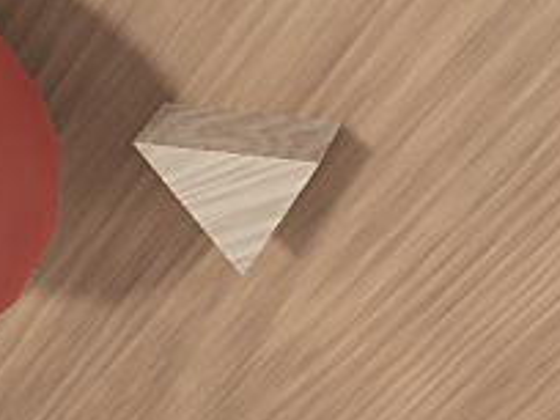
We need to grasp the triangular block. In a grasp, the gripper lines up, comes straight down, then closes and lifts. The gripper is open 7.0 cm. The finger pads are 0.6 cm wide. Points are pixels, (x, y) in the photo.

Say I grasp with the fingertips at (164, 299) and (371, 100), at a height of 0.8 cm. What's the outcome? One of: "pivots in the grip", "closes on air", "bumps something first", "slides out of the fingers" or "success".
success
